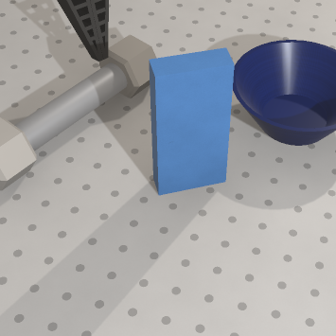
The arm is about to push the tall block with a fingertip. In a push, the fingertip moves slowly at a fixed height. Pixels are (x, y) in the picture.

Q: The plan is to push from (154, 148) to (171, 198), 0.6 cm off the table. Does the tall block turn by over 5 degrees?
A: Yes
